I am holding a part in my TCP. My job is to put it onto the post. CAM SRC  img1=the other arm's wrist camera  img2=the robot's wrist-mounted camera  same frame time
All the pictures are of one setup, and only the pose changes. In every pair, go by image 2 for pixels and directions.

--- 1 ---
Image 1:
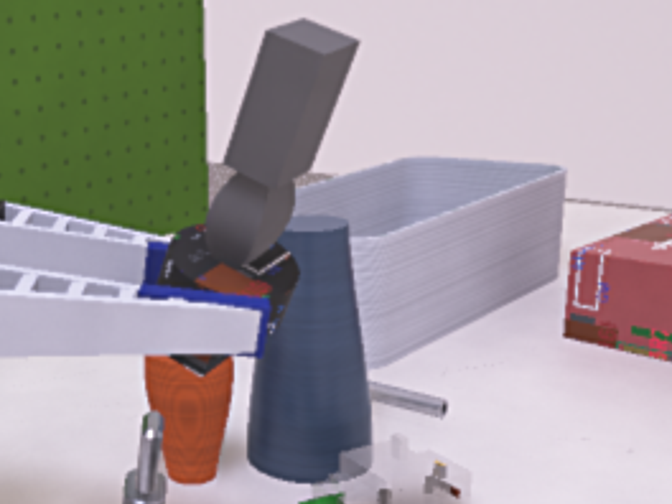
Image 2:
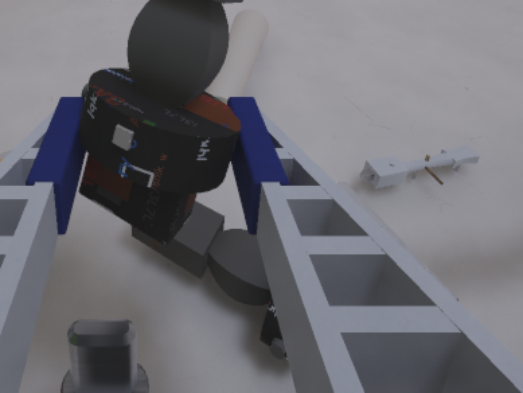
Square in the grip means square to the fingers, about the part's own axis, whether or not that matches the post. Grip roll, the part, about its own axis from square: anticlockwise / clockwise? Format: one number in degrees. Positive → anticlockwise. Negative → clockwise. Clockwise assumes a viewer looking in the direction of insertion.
-27
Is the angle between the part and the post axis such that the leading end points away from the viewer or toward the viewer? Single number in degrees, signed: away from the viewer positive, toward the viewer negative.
-7
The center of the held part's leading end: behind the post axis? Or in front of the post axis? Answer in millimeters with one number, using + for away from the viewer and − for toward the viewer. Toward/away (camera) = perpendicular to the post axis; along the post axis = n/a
9.2
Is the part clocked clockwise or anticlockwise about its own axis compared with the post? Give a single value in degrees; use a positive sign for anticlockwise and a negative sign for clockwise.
-28

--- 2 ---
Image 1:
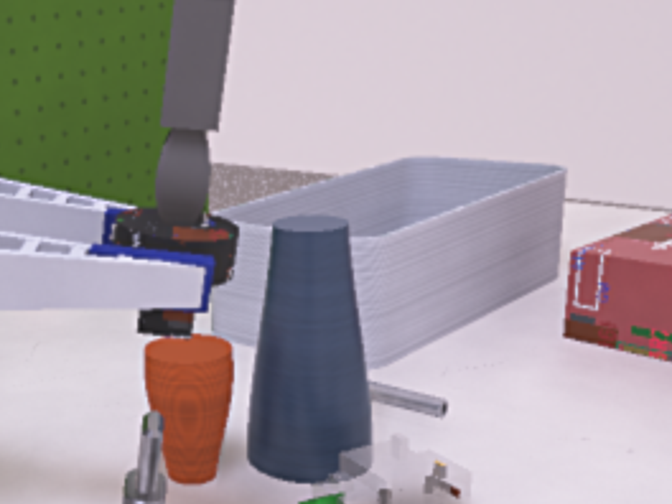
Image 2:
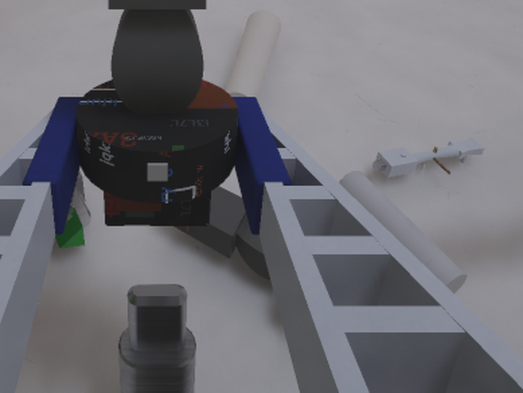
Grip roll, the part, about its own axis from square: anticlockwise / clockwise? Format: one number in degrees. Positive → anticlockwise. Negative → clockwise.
0
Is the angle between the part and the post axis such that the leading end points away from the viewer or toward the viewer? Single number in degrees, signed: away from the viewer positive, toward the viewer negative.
0
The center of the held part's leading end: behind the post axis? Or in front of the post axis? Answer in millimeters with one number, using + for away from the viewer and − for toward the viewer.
0.0
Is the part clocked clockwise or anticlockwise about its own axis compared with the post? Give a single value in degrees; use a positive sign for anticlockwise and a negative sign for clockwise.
0

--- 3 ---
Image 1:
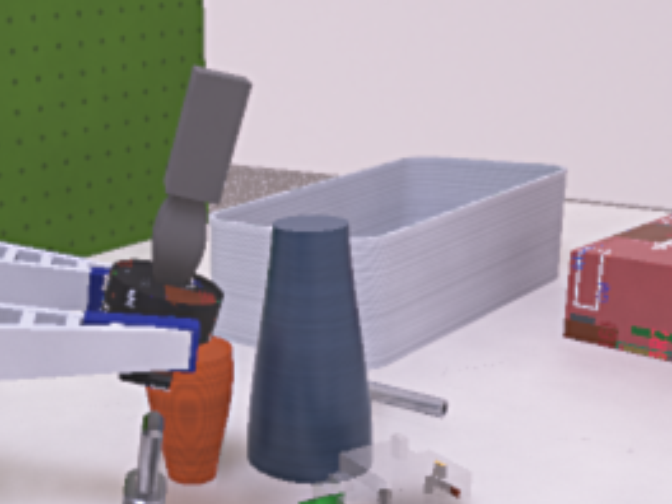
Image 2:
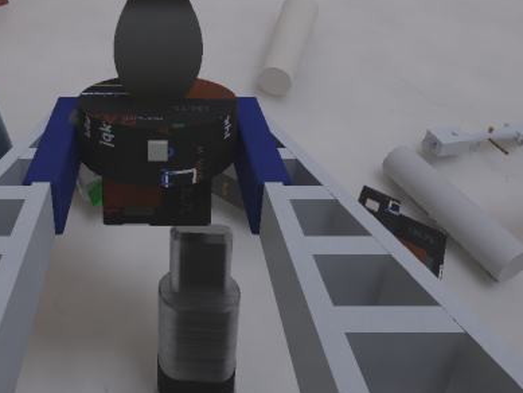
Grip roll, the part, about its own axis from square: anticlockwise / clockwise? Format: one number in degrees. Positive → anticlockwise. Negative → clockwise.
0
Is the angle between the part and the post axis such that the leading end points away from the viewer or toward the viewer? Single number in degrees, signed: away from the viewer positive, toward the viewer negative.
-8
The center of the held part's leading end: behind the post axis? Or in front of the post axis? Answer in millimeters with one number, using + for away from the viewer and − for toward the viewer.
-4.4
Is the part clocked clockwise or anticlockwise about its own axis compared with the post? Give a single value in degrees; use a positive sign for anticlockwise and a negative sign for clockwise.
4

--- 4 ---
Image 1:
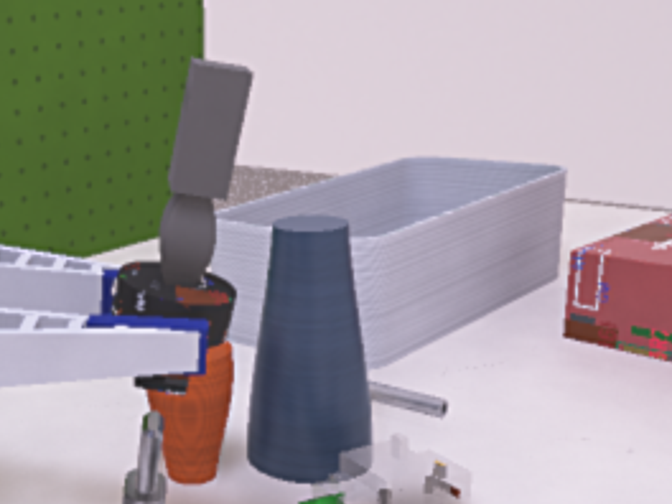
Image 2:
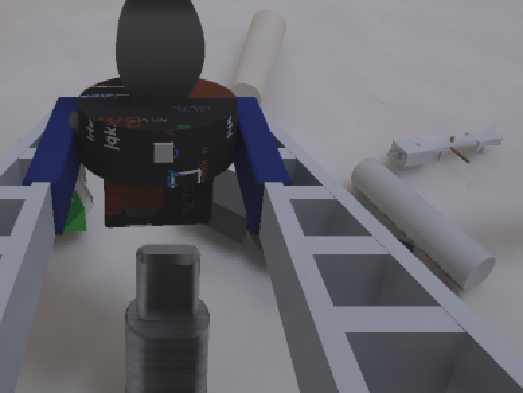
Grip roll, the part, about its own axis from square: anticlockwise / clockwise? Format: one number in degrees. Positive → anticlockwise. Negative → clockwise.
4
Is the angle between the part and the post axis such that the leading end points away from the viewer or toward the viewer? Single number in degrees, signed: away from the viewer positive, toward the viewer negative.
-4
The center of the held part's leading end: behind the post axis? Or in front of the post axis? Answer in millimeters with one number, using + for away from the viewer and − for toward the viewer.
-0.2
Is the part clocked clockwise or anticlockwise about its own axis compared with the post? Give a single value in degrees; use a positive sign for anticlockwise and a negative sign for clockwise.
4

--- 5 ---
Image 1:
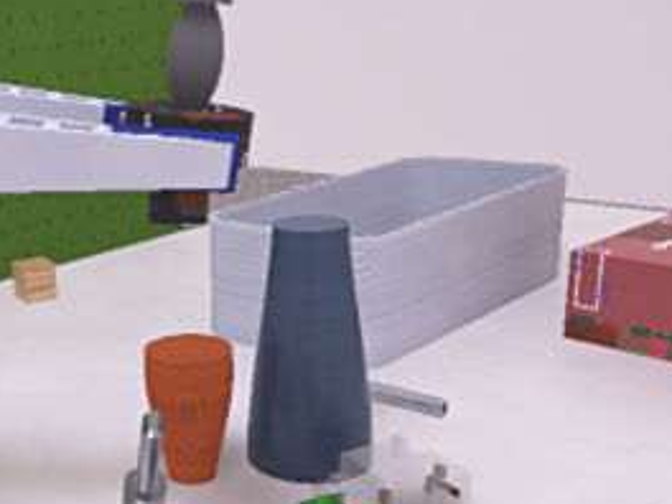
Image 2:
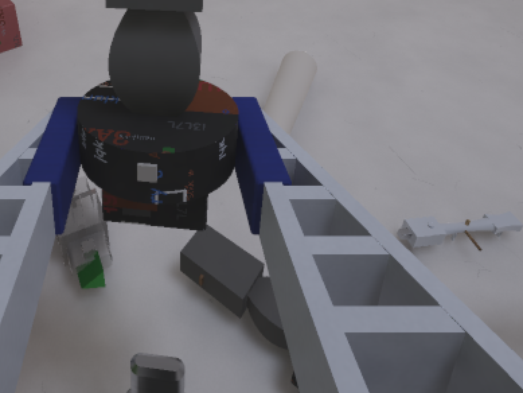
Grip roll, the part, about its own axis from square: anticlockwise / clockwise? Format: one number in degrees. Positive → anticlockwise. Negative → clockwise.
-7
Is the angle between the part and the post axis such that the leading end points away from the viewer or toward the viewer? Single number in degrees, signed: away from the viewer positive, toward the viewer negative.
0
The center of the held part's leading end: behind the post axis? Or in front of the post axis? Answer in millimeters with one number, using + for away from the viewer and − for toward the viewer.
-0.3
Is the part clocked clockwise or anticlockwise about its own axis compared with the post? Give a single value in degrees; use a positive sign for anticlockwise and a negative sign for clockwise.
0

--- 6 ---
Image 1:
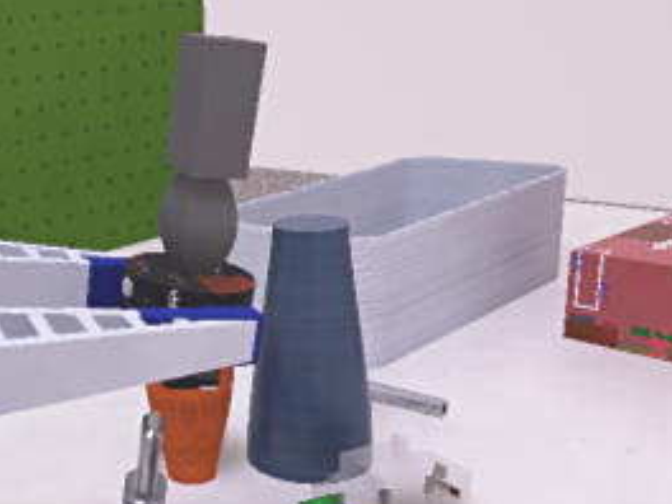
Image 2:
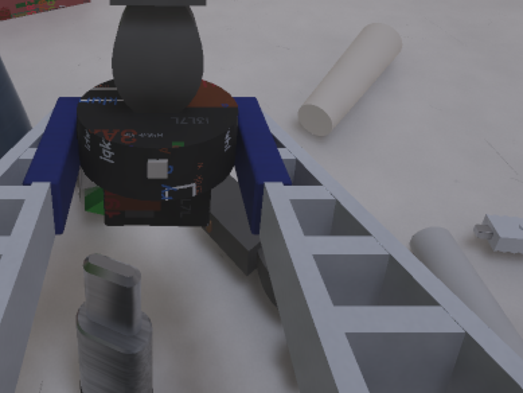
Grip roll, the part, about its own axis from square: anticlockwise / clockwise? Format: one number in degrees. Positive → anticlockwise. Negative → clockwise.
0
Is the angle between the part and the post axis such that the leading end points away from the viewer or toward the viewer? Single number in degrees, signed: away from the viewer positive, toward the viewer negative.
-1
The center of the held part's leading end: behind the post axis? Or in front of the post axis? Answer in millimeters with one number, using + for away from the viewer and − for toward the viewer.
-0.9
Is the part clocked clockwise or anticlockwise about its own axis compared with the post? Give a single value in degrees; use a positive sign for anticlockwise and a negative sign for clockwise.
22
